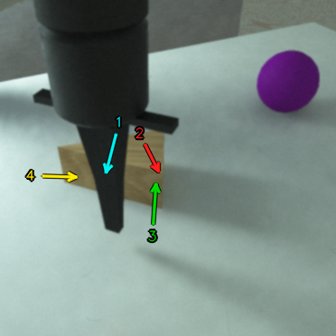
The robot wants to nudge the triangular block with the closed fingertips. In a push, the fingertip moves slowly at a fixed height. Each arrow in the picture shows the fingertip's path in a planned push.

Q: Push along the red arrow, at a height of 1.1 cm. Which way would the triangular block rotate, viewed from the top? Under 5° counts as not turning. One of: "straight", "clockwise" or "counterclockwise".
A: clockwise
